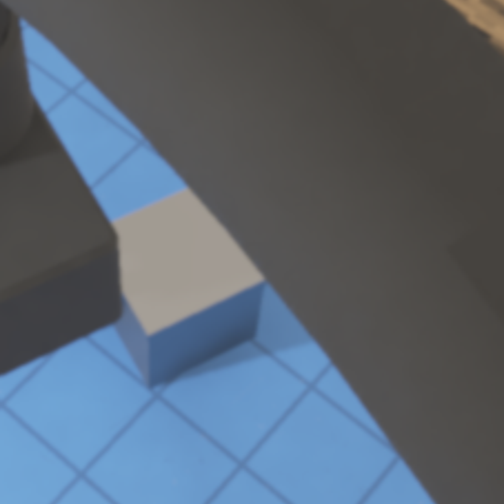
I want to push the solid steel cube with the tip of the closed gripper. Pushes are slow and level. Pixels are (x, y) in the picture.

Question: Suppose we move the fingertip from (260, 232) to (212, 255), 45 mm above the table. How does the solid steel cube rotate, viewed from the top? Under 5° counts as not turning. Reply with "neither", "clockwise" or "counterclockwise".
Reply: neither
